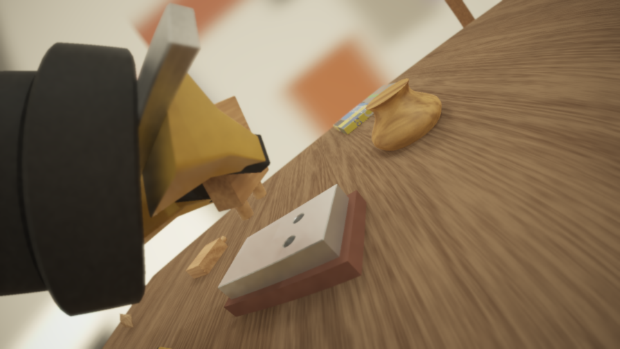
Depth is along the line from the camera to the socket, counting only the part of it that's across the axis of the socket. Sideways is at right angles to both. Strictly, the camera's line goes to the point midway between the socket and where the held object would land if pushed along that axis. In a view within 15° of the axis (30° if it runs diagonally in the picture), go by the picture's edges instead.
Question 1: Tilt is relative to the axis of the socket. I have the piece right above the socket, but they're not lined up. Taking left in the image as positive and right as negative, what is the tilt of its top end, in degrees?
-14.2°
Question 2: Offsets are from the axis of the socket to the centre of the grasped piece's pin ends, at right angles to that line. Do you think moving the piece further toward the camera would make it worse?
No
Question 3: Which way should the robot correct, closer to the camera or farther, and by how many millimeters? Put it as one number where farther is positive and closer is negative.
-3.4 mm
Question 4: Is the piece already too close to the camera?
No
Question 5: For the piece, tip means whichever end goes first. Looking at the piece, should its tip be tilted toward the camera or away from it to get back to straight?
toward
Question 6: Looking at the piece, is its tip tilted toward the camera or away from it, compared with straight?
away
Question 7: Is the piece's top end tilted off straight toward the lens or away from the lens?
Toward the lens, 10.7 degrees.
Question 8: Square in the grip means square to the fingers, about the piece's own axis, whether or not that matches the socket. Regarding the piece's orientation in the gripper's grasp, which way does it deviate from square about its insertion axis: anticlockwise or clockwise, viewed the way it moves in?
Anticlockwise
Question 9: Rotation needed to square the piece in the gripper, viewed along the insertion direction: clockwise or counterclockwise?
Clockwise
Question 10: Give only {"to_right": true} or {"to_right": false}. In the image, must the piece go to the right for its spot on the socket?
{"to_right": true}
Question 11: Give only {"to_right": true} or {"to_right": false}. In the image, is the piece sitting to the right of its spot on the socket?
{"to_right": false}
